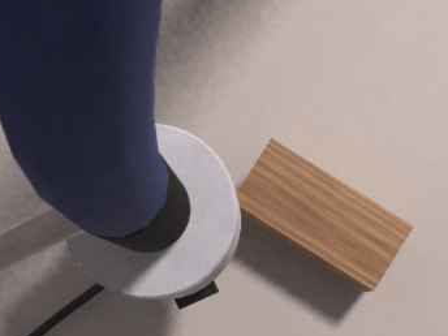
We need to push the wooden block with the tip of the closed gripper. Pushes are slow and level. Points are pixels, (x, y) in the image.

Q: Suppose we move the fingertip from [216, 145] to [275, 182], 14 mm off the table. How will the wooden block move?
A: It slides along with almost no turn.
